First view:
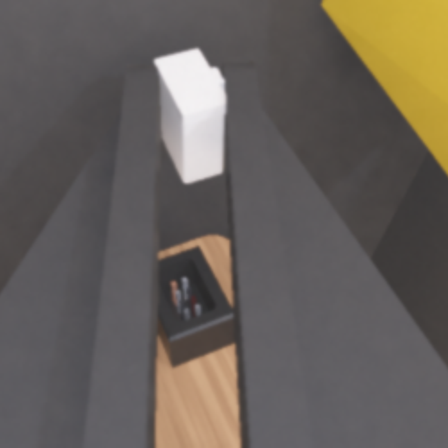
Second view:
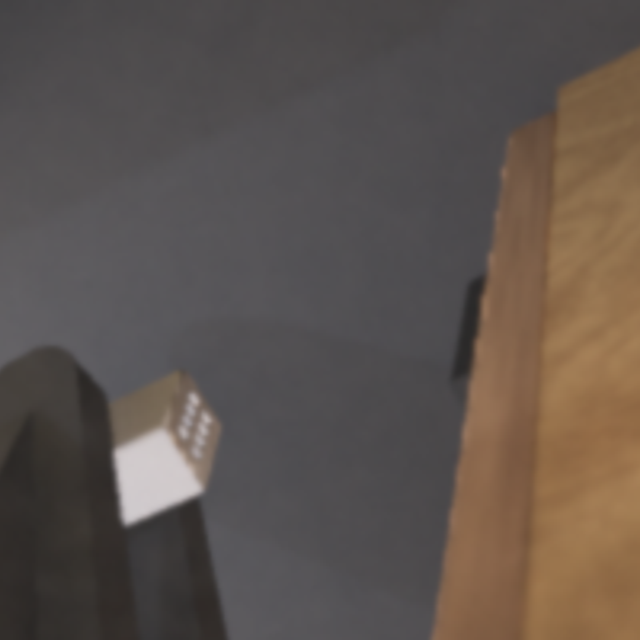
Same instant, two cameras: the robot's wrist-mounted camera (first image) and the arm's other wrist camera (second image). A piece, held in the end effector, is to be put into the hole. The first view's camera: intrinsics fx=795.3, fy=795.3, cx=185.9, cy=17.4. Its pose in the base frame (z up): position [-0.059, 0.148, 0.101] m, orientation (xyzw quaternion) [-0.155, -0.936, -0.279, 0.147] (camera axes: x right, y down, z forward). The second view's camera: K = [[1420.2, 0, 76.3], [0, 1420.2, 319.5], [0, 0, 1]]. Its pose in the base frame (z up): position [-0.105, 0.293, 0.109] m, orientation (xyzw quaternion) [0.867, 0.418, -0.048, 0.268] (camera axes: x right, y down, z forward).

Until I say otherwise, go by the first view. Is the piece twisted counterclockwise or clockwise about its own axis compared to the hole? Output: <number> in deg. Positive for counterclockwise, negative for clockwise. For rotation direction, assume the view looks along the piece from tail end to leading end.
-1

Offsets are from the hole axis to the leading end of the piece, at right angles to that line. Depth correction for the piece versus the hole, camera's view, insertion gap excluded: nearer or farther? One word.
nearer

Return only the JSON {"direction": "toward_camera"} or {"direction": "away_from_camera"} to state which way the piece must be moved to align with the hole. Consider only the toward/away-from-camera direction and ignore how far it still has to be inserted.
{"direction": "toward_camera"}

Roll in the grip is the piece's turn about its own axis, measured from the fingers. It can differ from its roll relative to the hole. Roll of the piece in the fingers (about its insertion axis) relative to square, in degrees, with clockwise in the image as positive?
-20°

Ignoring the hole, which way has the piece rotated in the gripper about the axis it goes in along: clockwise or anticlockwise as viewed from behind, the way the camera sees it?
anticlockwise

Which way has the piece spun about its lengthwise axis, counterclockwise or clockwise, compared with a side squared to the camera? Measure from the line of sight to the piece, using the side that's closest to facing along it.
counterclockwise

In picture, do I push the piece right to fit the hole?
No

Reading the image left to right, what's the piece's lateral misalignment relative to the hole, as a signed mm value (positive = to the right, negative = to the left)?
+3.3 mm

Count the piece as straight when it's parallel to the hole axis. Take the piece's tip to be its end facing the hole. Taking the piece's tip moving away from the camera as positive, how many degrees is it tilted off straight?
6°

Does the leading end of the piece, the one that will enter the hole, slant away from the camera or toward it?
away
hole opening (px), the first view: (184, 289)
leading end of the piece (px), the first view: (191, 153)
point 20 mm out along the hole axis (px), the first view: (175, 203)
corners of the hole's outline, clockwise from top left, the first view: (153, 270), (191, 257), (217, 308), (177, 323)
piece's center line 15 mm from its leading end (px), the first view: (191, 84)
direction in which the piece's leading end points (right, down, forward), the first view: [0.01, 0.79, 0.62]
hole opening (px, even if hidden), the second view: (495, 397)
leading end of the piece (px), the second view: (195, 426)
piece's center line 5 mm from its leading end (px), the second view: (143, 450)
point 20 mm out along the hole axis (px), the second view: (256, 491)
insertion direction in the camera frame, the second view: [0.79, -0.39, -0.48]
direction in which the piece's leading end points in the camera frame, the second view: [0.83, -0.42, -0.37]
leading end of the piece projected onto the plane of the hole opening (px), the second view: (466, 309)
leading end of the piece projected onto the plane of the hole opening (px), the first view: (200, 257)
